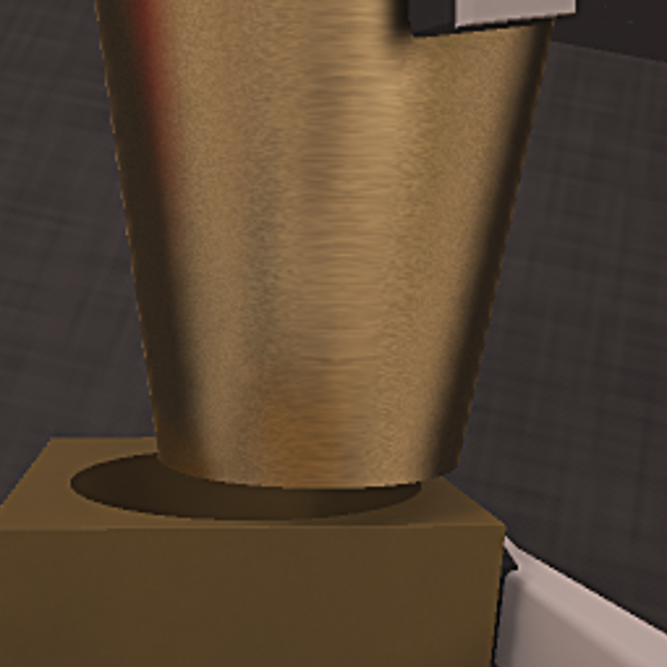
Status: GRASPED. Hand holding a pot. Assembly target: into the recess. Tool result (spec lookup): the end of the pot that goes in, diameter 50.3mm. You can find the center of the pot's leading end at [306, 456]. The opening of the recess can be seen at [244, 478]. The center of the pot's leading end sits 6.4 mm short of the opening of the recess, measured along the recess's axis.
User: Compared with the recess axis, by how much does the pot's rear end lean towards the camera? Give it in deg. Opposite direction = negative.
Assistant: 0
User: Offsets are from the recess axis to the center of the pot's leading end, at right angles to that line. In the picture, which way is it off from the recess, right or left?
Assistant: right
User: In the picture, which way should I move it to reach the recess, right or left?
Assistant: left
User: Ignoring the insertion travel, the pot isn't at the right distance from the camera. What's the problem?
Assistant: It's too close to the camera.
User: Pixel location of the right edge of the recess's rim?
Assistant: [419, 480]
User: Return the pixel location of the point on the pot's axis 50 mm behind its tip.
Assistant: [318, 126]
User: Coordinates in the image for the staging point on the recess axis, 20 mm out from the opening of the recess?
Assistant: [246, 366]
